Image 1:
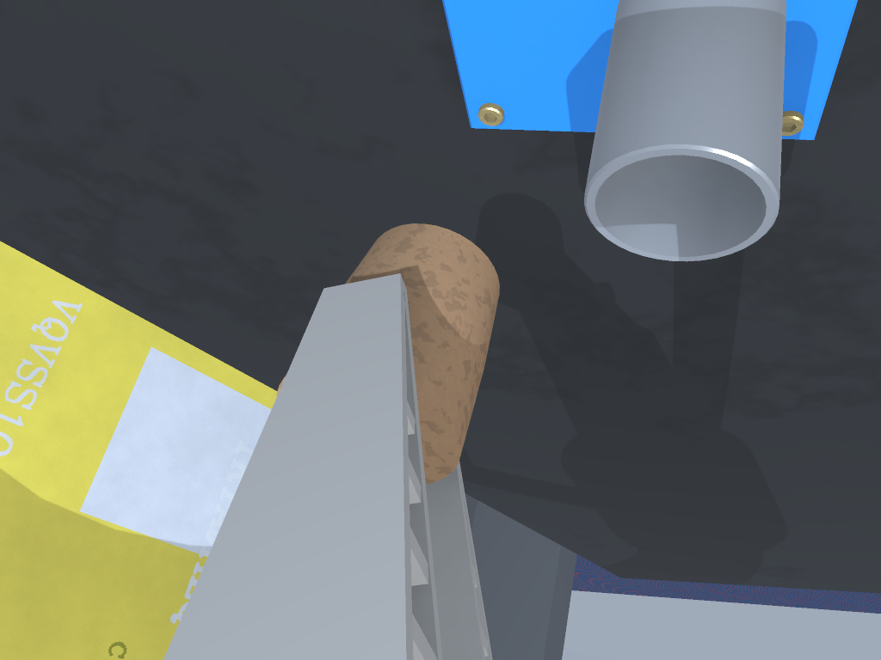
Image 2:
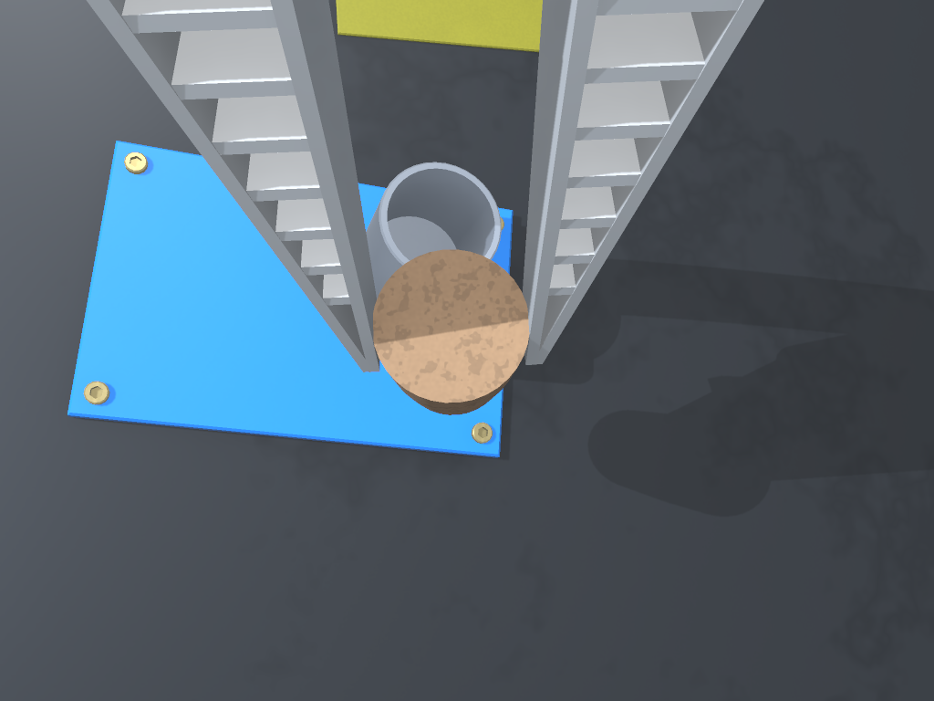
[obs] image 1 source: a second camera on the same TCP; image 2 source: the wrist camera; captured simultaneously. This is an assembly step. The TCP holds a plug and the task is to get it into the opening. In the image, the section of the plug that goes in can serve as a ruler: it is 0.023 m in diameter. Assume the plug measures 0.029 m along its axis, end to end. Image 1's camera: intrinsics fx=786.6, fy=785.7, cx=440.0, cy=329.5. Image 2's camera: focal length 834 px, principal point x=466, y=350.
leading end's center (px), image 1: x=433, y=277
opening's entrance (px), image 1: x=677, y=210
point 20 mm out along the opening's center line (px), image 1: x=664, y=330
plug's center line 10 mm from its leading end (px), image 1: x=412, y=324
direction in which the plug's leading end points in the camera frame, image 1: [0.28, -0.71, 0.65]
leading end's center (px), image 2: x=452, y=361
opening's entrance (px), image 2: x=441, y=220
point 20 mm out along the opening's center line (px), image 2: x=467, y=183
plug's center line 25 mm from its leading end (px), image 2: x=451, y=330
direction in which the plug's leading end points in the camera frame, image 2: [-0.01, 0.21, 0.98]
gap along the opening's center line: 14.5 mm
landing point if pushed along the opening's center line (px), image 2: x=434, y=375
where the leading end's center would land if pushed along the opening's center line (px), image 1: x=454, y=200
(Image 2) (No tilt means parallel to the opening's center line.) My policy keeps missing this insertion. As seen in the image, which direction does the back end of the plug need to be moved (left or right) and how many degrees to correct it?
Right, 15 degrees
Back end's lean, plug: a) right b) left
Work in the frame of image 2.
b
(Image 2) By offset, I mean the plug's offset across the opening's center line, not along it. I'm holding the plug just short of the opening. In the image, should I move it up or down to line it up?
up
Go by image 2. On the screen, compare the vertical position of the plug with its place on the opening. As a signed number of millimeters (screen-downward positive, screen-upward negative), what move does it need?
-33.7 mm
